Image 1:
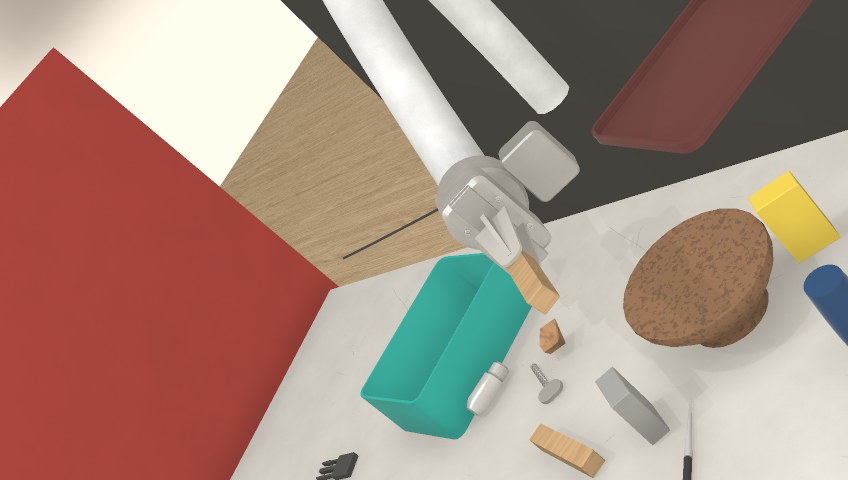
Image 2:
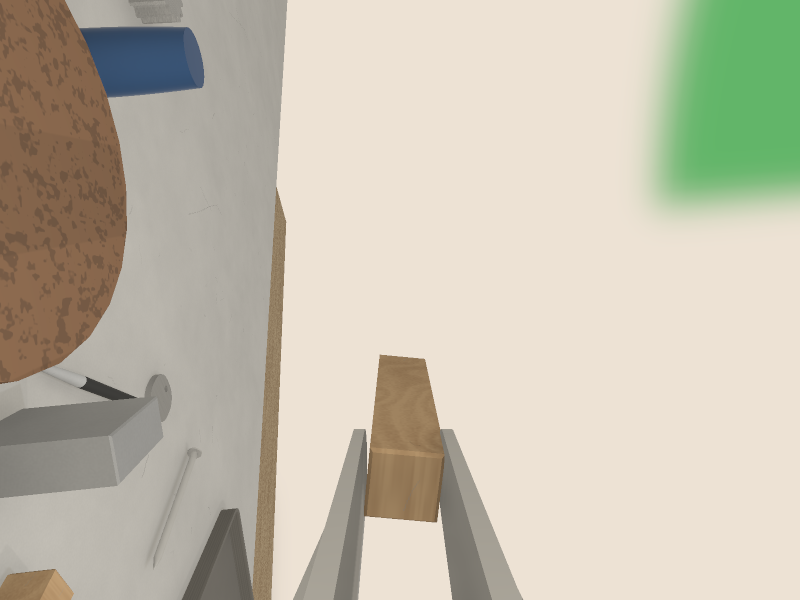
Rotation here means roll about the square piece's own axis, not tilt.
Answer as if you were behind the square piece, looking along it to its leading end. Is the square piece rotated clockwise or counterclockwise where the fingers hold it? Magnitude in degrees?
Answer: Clockwise, 6°
